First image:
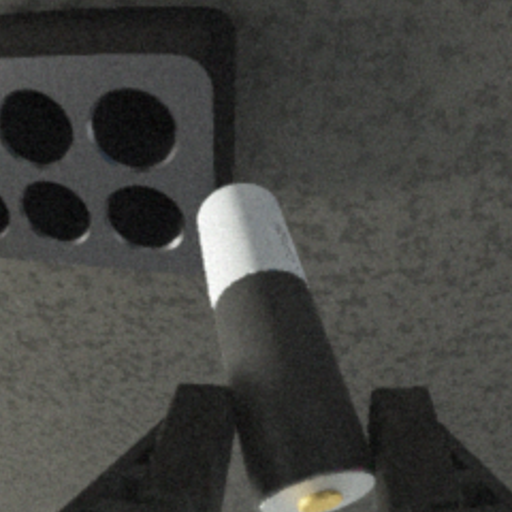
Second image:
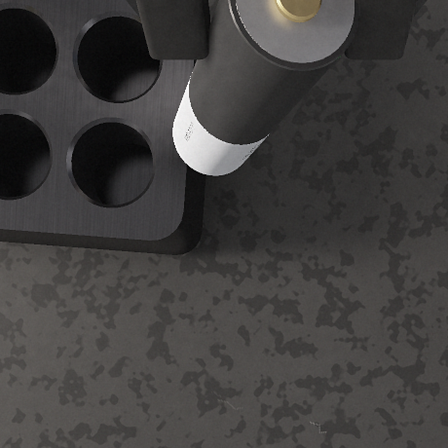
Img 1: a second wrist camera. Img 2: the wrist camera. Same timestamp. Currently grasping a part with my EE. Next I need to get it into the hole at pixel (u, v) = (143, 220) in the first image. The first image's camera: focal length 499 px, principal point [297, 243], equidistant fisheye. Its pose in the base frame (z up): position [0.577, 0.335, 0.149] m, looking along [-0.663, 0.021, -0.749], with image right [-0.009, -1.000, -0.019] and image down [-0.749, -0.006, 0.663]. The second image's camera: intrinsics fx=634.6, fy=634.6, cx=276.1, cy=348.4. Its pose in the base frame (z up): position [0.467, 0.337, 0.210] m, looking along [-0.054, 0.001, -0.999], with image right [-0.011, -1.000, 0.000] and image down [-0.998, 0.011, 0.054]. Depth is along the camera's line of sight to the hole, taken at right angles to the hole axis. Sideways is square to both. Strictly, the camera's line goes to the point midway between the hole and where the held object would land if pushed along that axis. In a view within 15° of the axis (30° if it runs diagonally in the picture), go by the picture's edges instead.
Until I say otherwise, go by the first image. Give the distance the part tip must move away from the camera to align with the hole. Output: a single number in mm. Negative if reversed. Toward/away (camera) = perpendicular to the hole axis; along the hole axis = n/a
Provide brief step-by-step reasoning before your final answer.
The first image: tip at [239, 216], hole at [143, 220]
The second image: tip at [212, 135], hole at [111, 162]
Let g be the gap along the axis, d the offset away from the first image's camera, and s the offset to the right in the first image
s ≈ 21.2 mm
In the first image it looks -8.6 mm out along the axis: 0.68 g + 0.73 d - 0.09 s = -8.6
In the second image it looks -20.3 mm across the axis (down is positive): 0.93 d - 0.37 s = -20.3
Solving: g = 4.5 mm, d = -13.4 mm
=> 13.4
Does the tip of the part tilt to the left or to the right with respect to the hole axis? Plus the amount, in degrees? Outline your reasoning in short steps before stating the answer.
Tip at [239, 216]
50 mm back along its center line: [293, 411]
If it were straight, that would be at [207, 418]
The difference has a component of 78.0 px to the right
At about 6.32 px/mm, that's 78.0 / 6.32 = 12.3 mm
Its tail end leans asin(12.3 / 50) = 14° that way, so its tip points to the left
=> Left, 14°
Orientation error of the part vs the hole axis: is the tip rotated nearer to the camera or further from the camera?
Further
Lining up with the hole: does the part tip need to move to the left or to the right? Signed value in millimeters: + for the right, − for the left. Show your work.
Tip at [239, 216], hole at [143, 220]
Gap along the axis ≈ 4.6 mm
Pushed straight in, it lands at [241, 204]
Its miss has a component of 89.0 px to the right
Scale that way ≈ 4.19 px/mm
Offset = 89.0 / 4.19 = 21.2 mm
=> -21.2
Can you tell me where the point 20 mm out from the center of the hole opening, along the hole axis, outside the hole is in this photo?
[121, 279]
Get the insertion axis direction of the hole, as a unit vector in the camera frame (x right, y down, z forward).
[0.02, -0.66, 0.75]
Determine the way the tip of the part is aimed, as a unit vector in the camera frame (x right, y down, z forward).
[-0.25, -0.64, 0.73]
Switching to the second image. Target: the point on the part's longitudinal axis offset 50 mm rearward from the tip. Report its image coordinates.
[267, 45]
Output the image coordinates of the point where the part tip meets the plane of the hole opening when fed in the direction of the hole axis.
[214, 141]
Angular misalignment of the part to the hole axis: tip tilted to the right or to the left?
Left
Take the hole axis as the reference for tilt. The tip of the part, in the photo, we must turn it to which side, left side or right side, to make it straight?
right
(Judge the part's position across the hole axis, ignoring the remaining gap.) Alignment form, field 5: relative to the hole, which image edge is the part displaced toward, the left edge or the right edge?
Right edge
